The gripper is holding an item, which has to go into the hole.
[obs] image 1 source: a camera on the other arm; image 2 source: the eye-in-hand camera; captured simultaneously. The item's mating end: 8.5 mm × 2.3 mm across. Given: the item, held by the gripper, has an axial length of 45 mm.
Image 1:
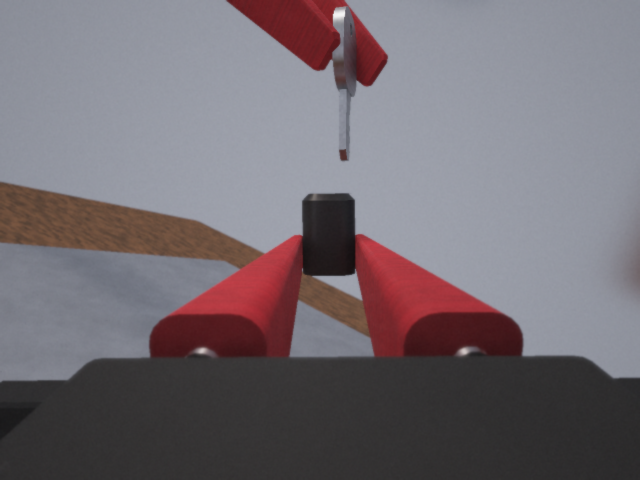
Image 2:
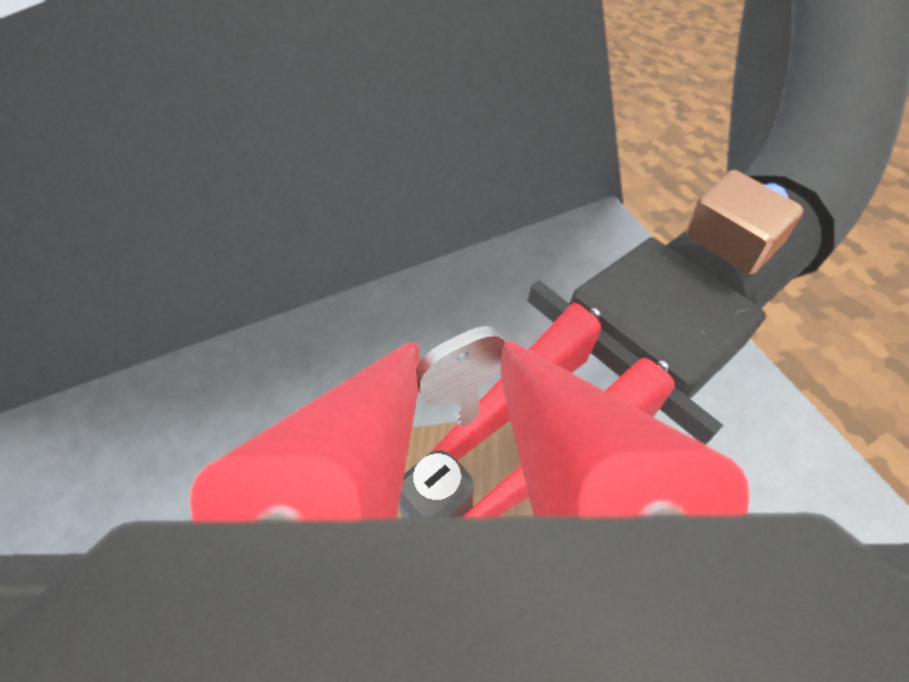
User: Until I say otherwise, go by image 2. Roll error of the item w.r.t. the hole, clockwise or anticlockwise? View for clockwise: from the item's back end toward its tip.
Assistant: Clockwise
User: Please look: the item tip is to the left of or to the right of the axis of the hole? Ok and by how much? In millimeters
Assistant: Right, 9.7 mm
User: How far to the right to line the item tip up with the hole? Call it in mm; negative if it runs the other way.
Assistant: -9.7
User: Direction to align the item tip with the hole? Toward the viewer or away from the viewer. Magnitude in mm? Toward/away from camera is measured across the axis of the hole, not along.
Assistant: Toward, 12.7 mm
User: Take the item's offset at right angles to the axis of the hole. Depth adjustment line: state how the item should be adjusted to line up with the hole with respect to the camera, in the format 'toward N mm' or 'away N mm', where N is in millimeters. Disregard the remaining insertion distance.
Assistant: toward 12.7 mm
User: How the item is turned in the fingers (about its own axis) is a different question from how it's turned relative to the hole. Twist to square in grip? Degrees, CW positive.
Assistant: +28°
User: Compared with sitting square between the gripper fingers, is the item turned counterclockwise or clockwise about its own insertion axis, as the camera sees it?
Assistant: Counterclockwise
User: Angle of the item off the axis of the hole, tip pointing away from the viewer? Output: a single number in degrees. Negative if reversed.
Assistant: 0
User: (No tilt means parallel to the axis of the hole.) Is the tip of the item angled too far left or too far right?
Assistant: Too far right
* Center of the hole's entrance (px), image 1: (331, 193)
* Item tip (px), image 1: (344, 160)
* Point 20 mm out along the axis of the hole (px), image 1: (331, 137)
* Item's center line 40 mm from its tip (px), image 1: (346, 31)
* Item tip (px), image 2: (465, 422)
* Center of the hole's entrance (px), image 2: (437, 476)
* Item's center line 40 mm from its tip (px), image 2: (459, 353)
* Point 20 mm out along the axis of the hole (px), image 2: (433, 451)
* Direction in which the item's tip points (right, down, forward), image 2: [0.05, 0.54, 0.84]
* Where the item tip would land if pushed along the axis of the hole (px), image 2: (465, 435)
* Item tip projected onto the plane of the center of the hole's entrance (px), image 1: (344, 193)
